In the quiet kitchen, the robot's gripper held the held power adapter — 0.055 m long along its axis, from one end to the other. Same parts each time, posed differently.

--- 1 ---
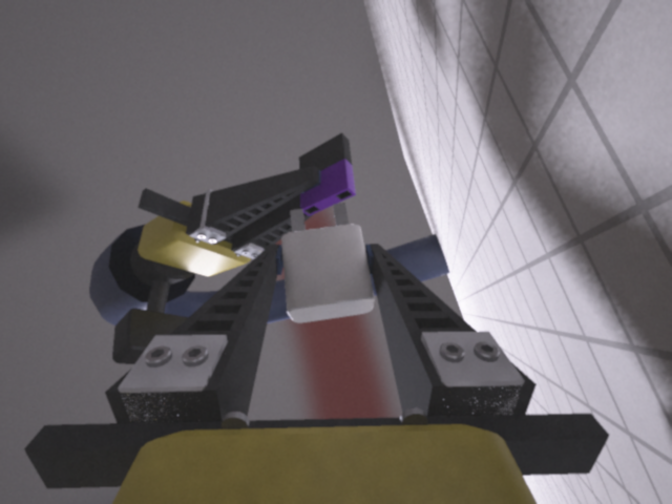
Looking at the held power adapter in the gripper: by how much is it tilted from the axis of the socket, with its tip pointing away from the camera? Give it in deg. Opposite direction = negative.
0

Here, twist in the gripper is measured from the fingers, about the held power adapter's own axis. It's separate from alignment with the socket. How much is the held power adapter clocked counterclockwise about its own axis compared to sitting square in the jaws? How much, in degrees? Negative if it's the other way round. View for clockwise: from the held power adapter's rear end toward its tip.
4

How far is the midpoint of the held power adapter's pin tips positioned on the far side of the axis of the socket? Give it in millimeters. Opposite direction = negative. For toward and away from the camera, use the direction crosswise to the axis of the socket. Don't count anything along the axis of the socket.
-9
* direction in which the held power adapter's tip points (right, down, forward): [-0.14, -0.89, 0.43]

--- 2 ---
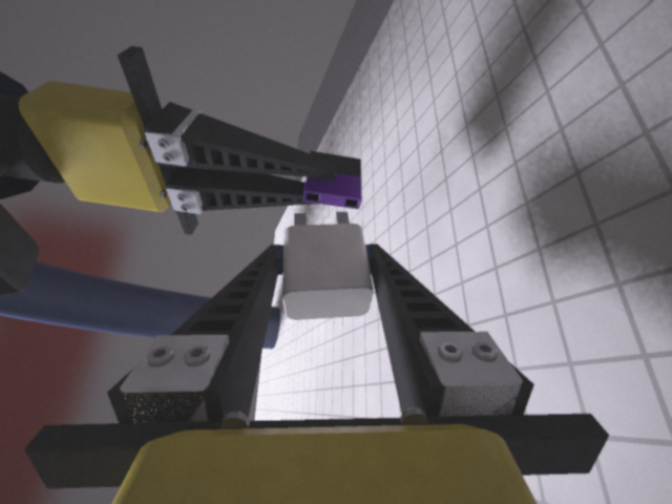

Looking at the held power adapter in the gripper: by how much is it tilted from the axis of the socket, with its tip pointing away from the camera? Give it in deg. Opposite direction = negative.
-1

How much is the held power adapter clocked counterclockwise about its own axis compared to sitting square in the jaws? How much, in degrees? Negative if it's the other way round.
-1

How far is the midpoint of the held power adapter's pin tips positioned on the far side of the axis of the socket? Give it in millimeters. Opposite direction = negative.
-1
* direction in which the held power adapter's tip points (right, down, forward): [-0.08, -0.77, 0.63]

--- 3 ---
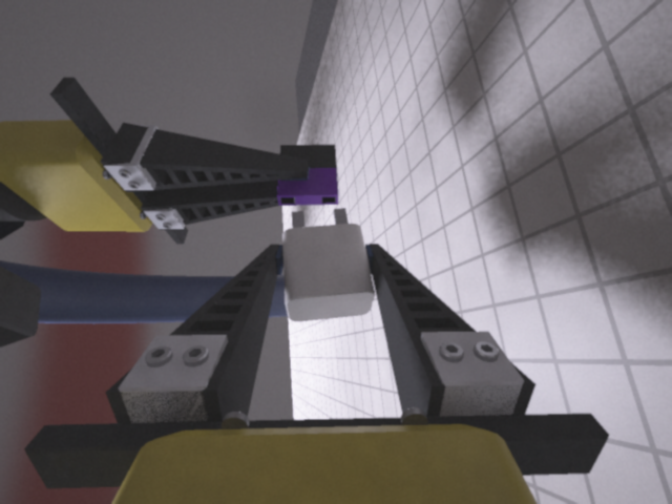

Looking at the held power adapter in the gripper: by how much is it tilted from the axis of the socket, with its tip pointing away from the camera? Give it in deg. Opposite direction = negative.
3

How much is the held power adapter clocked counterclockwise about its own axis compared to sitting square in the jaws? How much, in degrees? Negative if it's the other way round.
0
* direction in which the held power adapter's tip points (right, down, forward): [-0.12, -0.83, 0.55]

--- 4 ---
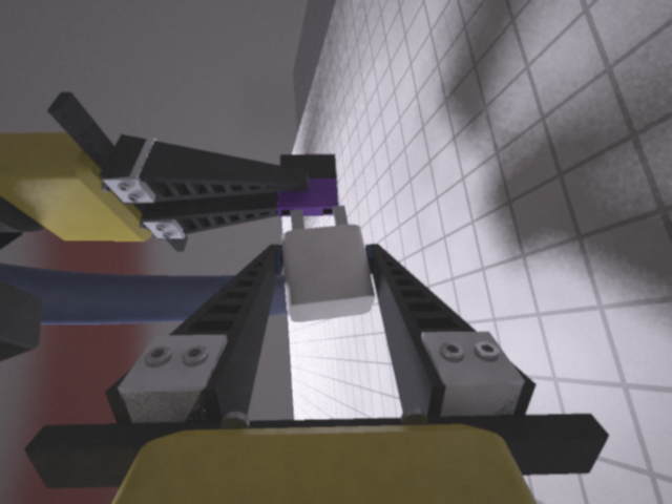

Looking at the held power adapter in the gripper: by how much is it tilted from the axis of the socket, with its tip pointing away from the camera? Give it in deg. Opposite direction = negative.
-1

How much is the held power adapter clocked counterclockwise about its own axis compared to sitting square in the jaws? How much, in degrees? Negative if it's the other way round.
0

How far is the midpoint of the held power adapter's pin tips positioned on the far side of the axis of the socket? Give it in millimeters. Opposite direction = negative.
-5
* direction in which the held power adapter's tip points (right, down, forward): [-0.14, -0.87, 0.48]

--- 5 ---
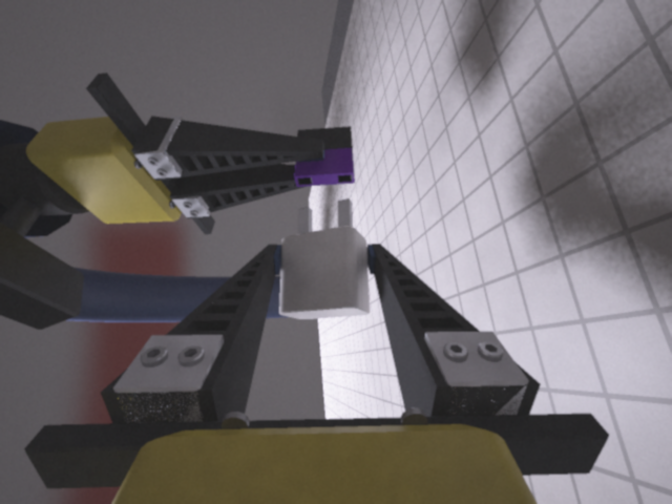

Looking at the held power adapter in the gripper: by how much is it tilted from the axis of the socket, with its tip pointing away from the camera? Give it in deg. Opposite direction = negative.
-14

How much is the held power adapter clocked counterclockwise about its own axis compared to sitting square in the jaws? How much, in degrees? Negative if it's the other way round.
24

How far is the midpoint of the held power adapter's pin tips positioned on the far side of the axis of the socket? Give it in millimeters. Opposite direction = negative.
-2
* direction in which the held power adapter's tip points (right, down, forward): [-0.02, -0.95, 0.32]

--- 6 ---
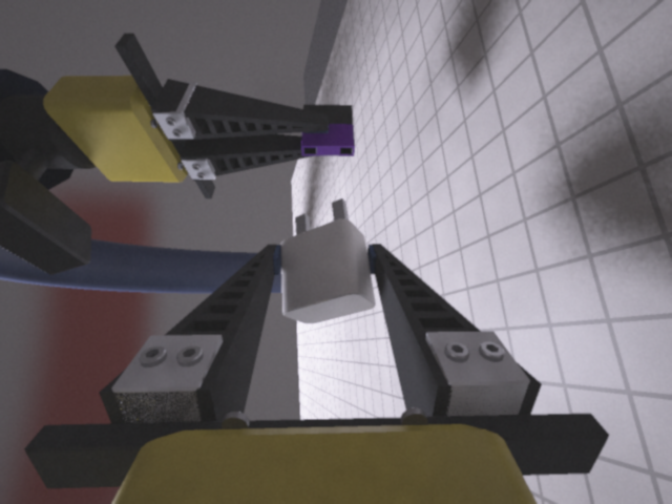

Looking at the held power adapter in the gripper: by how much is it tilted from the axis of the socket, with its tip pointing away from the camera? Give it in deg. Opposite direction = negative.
-2

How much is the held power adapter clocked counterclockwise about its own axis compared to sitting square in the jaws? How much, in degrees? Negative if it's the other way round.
29

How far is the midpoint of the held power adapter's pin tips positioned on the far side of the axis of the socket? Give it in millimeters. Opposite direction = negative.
-5
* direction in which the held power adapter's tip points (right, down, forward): [-0.10, -0.88, 0.47]

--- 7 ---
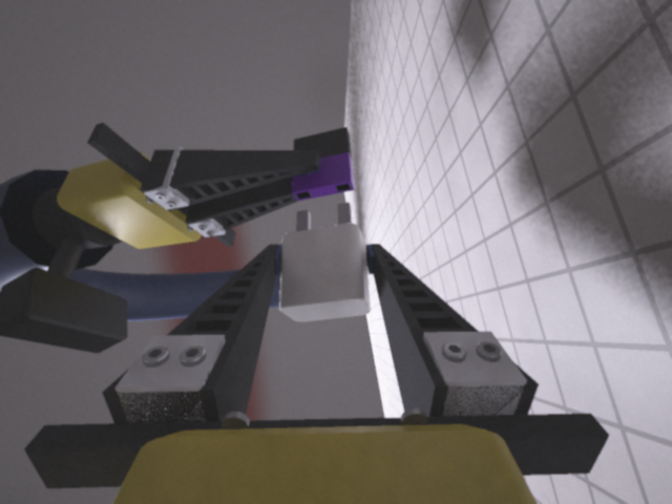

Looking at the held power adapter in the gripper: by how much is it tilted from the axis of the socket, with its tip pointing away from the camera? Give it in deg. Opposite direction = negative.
0

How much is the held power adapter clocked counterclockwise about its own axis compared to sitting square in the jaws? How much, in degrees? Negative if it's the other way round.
16

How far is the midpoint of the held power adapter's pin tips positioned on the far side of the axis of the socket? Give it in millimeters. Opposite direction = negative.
0
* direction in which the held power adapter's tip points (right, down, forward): [-0.04, -0.89, 0.46]

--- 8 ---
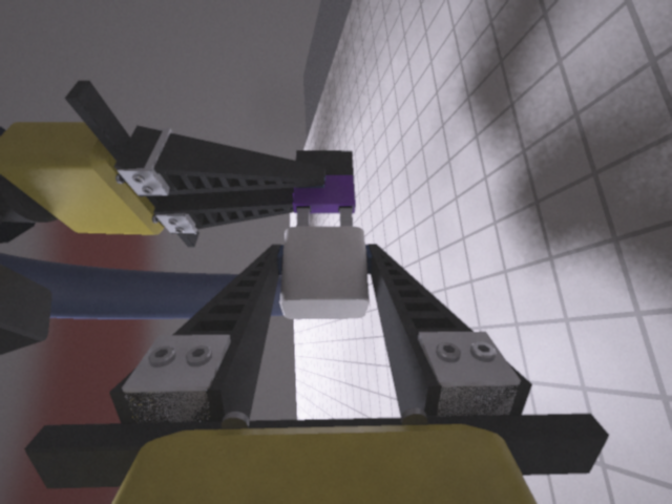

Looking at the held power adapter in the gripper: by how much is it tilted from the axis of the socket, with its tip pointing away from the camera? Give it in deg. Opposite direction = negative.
0

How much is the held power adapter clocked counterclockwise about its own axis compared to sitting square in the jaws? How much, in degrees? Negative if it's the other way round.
0

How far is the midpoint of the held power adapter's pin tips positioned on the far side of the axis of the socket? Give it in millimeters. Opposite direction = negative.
0
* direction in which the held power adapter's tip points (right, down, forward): [-0.02, -0.86, 0.51]
